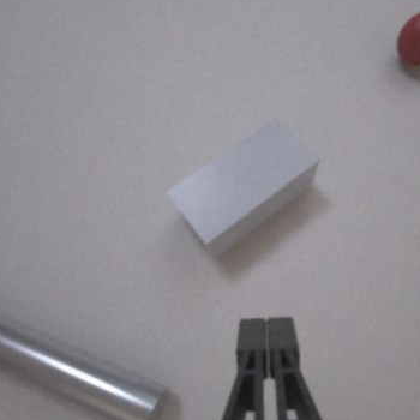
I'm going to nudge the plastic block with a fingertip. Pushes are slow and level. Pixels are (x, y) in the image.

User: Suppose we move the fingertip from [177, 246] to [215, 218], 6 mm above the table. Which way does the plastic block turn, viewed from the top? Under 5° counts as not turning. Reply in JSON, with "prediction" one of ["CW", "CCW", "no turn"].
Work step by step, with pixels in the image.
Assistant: In the image, it goes mostly right.
The center of mass is at [245, 187]. Projected to the push's height, it's at [246, 194].
The push's line passes through the center of mass.
Pushing right, through the center of mass, slides it with almost no turn.
Answer: {"prediction": "no turn"}
